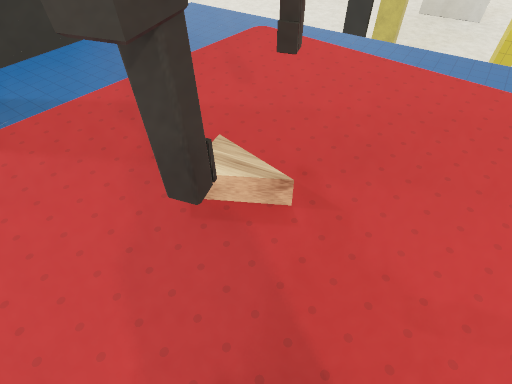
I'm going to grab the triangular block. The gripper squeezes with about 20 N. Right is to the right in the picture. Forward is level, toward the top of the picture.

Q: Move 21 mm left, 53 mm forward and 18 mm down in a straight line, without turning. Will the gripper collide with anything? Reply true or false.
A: false
